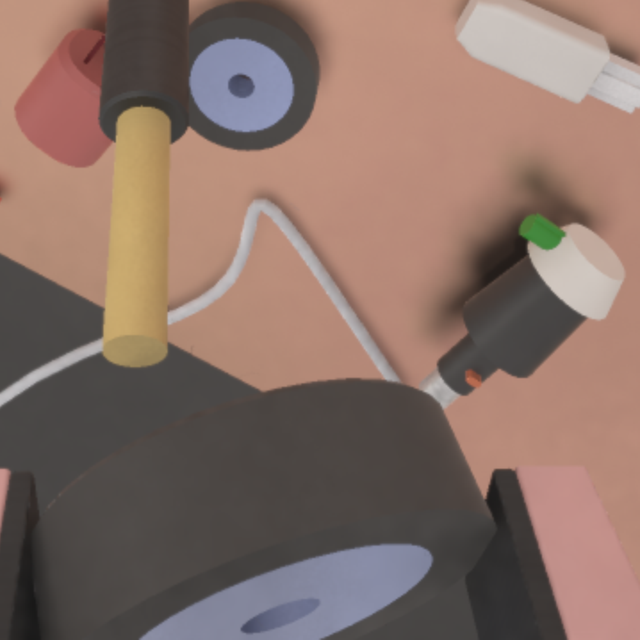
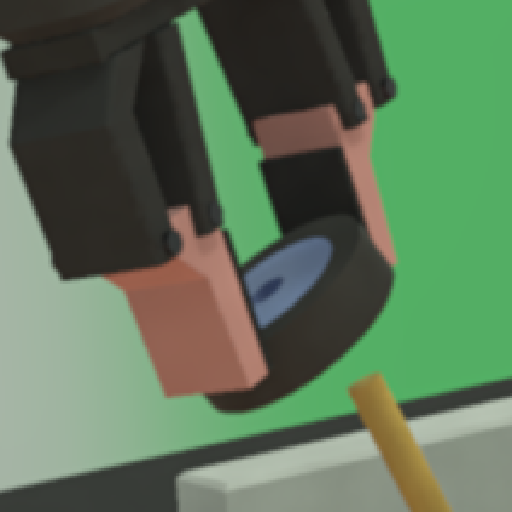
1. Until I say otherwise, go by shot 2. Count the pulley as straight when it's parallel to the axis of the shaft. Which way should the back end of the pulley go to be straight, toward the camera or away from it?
Away from the camera, by 11°.

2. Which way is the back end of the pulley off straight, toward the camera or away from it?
Toward the camera, by 11°.

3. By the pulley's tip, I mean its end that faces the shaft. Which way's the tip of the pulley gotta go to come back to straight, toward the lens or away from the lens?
Toward

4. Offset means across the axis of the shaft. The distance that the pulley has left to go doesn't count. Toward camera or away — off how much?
9.9 mm toward the camera.

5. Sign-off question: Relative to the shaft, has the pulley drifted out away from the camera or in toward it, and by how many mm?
In toward the camera, 9.9 mm

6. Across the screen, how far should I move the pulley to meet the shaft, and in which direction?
6.7 mm to the right

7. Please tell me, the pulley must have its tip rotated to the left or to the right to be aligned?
To the left.

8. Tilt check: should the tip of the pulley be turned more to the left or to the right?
left

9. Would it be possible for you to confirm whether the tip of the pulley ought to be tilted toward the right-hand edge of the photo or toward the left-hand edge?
It ought to be tilted toward the left-hand edge.
